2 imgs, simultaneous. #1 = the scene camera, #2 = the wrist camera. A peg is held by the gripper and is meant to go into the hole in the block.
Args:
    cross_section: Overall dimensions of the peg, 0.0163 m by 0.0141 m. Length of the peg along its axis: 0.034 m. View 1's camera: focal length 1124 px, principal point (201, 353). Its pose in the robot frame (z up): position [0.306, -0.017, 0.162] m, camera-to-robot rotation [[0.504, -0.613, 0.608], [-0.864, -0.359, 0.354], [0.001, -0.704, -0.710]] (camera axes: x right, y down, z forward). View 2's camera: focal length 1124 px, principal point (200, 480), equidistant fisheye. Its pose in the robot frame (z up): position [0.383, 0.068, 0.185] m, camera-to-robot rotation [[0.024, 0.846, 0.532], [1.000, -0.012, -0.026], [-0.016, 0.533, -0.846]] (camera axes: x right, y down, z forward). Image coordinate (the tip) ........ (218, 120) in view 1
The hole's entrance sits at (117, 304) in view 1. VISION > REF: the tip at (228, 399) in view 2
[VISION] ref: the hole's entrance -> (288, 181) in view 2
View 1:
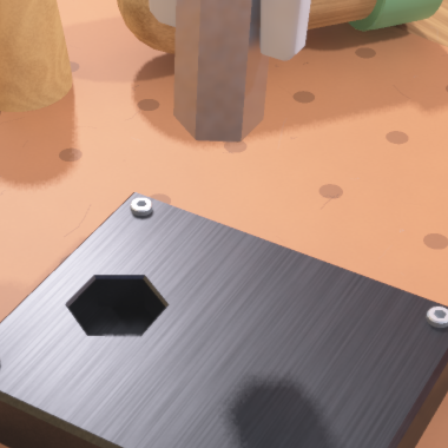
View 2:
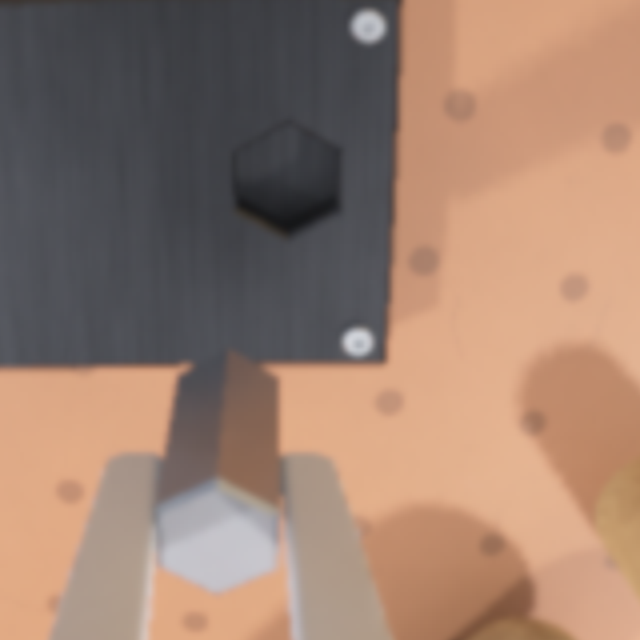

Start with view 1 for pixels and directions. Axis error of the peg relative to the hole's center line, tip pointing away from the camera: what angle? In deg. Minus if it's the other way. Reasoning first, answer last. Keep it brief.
Tip at (218, 120)
20 mm back along its center line: (224, 21)
If it were straight, that would be at (219, 19)
The difference has a component of 1.4 px towards the camera
At about 3.0 px/mm, that's 1.4 / 3.0 = 0.5 mm
Its rear end leans asin(0.5 / 20) = 1° that way, so its tip points away from the camera
=> 1
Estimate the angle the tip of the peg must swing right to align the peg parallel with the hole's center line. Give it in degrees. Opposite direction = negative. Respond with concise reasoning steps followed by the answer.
Tip at (218, 120)
20 mm back along its center line: (224, 21)
If it were straight, that would be at (219, 19)
The difference has a component of 4.2 px right
At about 5.94 px/mm, that's 4.2 / 5.94 = 0.7 mm
Its rear end leans asin(0.7 / 20) = 2° that way, so its tip points left
=> 2
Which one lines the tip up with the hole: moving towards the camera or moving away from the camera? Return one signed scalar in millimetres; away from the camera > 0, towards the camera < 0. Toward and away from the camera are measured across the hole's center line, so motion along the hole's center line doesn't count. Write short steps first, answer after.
View 1: tip at (218, 120), hole at (117, 304)
View 2: tip at (228, 399), hole at (288, 181)
Let g be the gap along the axis, d the offset away from view 1's camera, and s the offset to the right in view 1
s ≈ 19.9 mm
In view 1 it looks 31.9 mm out along the axis: 0.74 g + 0.68 d - 0.04 s = 31.9
In view 2 it looks 27.9 mm out along the axis: 0.3 g + 0.89 d + 0.35 s = 27.9
Solving: g = 32.7 mm, d = 12.5 mm
=> -12.5
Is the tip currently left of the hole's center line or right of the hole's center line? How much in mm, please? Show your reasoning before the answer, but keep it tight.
Tip at (218, 120), hole at (117, 304)
Gap along the axis ≈ 33.0 mm
Pushed straight in, it lands at (216, 259)
Its miss has a component of 100.5 px right
Scale that way ≈ 5.06 px/mm
Offset = 100.5 / 5.06 = 19.9 mm
=> 19.9 mm right
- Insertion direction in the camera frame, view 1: [0.00, 0.70, 0.71]
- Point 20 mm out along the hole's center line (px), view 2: (296, 222)
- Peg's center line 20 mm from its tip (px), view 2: (222, 475)
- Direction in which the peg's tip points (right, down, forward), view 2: [0.06, -0.53, 0.84]
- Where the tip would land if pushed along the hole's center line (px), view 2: (226, 305)
